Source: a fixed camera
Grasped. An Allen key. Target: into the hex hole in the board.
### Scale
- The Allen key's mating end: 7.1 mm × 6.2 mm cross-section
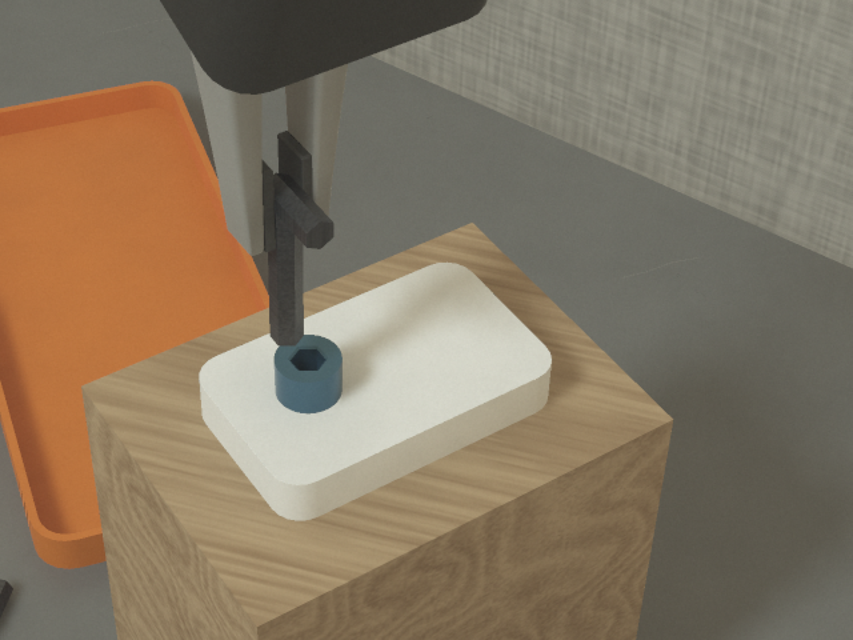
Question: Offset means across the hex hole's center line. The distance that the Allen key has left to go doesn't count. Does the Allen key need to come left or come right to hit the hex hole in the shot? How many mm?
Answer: Right, 4 mm

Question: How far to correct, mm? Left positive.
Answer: -4 mm

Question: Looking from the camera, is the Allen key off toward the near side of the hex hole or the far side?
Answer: Near side

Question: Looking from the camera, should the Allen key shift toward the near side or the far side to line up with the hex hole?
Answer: Far side

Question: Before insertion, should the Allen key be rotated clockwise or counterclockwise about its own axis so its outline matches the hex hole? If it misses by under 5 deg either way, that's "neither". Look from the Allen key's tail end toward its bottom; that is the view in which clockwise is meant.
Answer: neither
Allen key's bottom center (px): [286, 337]
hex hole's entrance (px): [308, 358]
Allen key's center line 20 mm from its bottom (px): [285, 266]
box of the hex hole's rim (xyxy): [291, 347, 324, 369]
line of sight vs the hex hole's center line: 45 deg
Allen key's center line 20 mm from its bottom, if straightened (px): [284, 266]
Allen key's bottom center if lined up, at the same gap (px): [307, 330]
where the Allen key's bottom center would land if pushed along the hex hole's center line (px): [287, 365]
